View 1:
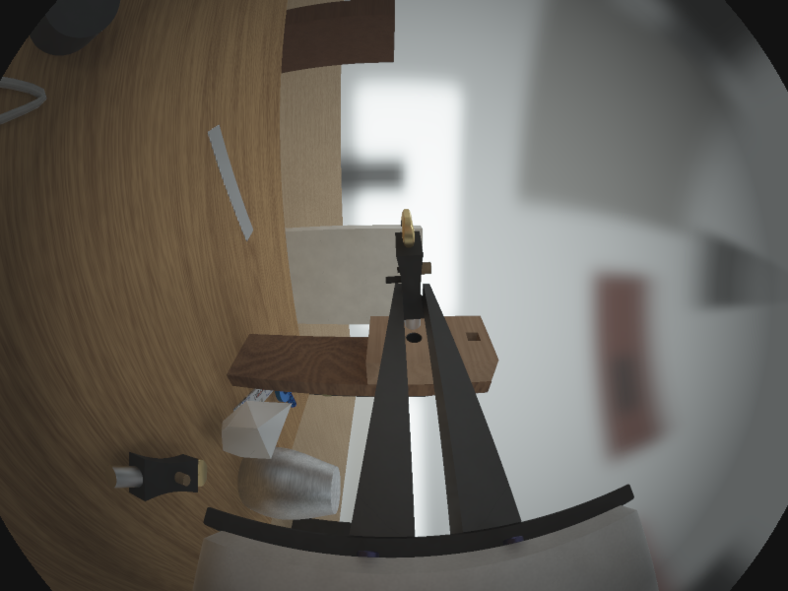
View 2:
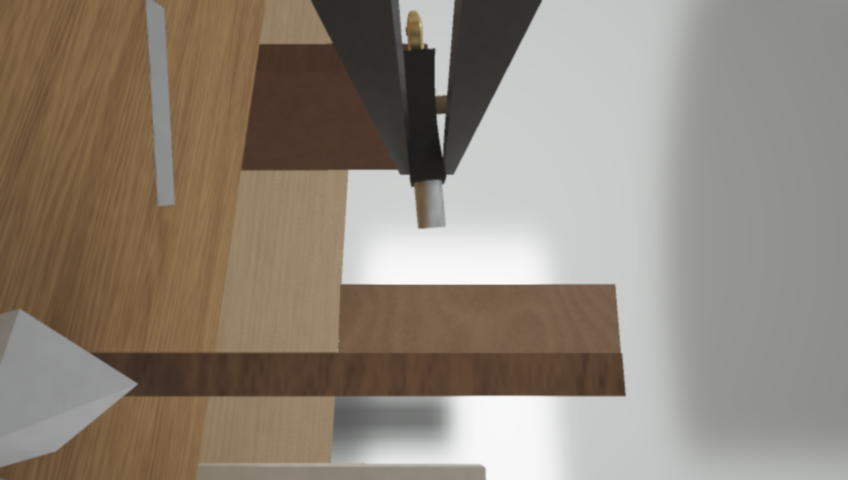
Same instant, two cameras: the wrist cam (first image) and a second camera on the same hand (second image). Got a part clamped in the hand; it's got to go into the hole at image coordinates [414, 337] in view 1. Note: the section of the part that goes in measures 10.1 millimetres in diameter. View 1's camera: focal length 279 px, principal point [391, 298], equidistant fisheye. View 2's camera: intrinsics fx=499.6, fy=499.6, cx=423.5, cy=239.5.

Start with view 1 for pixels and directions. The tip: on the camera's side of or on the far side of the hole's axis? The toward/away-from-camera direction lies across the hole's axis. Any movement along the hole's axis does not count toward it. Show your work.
View 1: tip at [412, 323], hole at [414, 337]
View 2: tip at [431, 227], hole at [439, 292]
Let g be the gap along the axis, d the offset away from view 1's camera, and s the offset to the right in view 1
s ≈ -1.4 mm
In view 1 it looks 8.6 mm out along the axis: 0.76 g + 0.65 d = 8.6
In view 2 it looks 23.0 mm out along the axis: 0.99 g - 0.11 d + 0.01 s = 23.0
Solving: g = 21.9 mm, d = -12.3 mm
Final answer: camera's side
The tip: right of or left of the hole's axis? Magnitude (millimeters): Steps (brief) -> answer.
Tip at [412, 323], hole at [414, 337]
Gap along the axis ≈ 21.8 mm
Pushed straight in, it lands at [411, 349]
Its miss has a component of 2.0 px left
Scale that way ≈ 1.45 px/mm
Offset = 2.0 / 1.45 = 1.4 mm
Final answer: left, 1.4 mm
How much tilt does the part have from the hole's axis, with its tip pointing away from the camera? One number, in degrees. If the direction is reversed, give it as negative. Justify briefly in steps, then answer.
If it were straight, the part would be seen about 53° from end-on
It's seen about 40° from end-on
Its tail end leans 53 - 40 = 13° towards the camera, so its tip points away from the camera
Final answer: 13
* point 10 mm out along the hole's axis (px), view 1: [414, 326]
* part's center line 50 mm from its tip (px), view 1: [409, 259]
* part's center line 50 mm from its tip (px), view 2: [419, 88]
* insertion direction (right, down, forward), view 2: [0.00, 0.98, -0.22]
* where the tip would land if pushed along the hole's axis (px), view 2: [432, 288]
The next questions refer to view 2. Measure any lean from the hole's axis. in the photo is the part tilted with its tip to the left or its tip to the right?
right
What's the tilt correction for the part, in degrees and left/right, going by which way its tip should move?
5° left
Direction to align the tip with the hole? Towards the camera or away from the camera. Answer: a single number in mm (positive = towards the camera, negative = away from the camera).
-12.3
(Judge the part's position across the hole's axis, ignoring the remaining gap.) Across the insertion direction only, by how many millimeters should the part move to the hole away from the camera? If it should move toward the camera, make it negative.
+12.3 mm
